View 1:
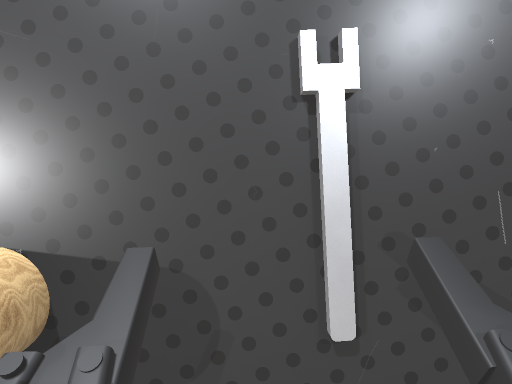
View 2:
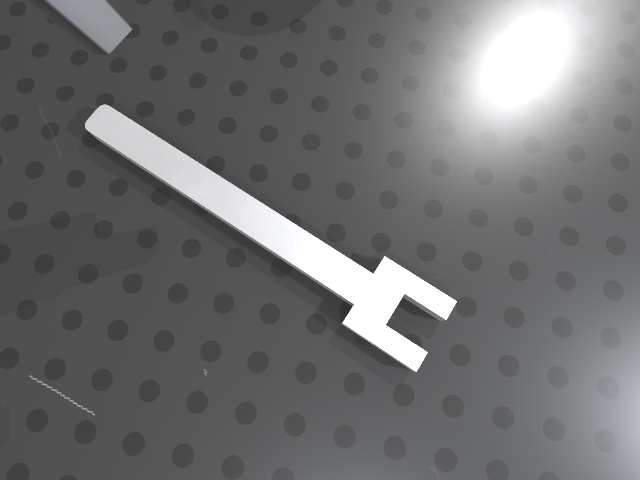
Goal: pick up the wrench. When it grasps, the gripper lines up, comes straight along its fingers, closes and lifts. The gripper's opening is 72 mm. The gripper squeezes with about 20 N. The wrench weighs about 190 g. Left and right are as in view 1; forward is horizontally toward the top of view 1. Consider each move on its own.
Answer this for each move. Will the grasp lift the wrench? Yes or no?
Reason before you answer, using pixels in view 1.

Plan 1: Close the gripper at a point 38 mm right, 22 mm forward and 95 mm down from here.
Open fingertips: [270, 183] and [398, 179]
Their height above the table: 7 mm
Way in: clear.
The fingers overlap it by 6 mm from their tips.
Width at the pads: 14 mm
Once gripped, the pads press on it head-on.
Weight: about 190 g
Center of mass: [333, 172]
The pads can hold that.
Answer: Yes

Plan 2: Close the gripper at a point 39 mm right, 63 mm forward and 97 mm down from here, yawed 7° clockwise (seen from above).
Open fingertips: [271, 101] and [398, 114]
Their height above the table: 5 mm
Way in: clear.
The fingers overlap it by 7 mm from their tips.
Width at the pads: 15 mm
Once gripped, the pads press on it about 5° from head-on.
Weight: about 190 g
Center of mass: [333, 172]
The pads can hold that.
Answer: Yes

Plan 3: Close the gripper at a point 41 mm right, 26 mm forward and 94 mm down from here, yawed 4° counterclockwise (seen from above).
Open fingertips: [275, 181] and [402, 167]
Their height above the table: 8 mm
Way in: clear.
The fingers overlap it by 5 mm from their tips.
Width at the pads: 14 mm
Once gripped, the pads press on it head-on.
Weight: about 190 g
Center of mass: [333, 172]
The pads can hold that.
Answer: Yes

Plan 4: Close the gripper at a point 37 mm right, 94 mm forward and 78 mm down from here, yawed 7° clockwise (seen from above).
Open fingertips: [270, 30] and [411, 45]
Their height above the table: 24 mm
Way in: clear.
Between the pads: nothing. They close 16 mm short of it.
Answer: No

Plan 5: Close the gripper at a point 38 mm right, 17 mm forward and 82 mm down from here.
Open fingertips: [272, 191] and [409, 187]
Their height above the table: 20 mm
Way in: clear.
Between the pads: nothing. They close 11 mm short of it.
Answer: No
